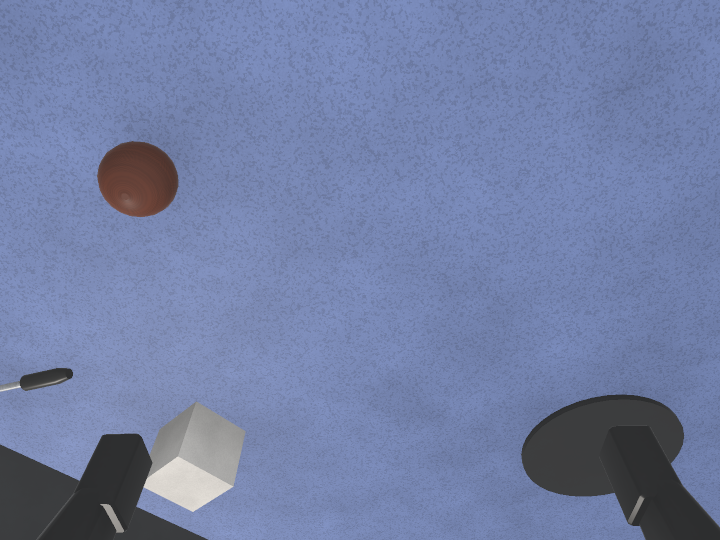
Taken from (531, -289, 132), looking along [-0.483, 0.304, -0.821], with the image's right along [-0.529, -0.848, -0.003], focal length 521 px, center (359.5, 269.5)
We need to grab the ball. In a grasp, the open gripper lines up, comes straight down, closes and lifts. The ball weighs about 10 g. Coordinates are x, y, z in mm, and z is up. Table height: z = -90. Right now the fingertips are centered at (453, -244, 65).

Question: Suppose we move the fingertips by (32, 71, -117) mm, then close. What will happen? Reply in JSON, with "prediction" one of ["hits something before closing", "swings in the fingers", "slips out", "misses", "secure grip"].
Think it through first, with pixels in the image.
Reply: Open fingertips: (59, 215) and (290, 210)
Their height above the table: 38 mm
Way in: clear.
Between the pads: nothing. They close 6 mm short of it.
Answer: {"prediction": "misses"}

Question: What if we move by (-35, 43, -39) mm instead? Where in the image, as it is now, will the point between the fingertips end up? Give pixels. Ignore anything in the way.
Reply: (312, 444)

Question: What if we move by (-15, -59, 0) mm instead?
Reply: (691, 383)

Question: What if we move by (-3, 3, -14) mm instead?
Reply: (366, 404)

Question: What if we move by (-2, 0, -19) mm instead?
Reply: (376, 381)

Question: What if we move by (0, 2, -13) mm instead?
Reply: (366, 397)

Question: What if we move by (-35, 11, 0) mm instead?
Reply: (407, 536)
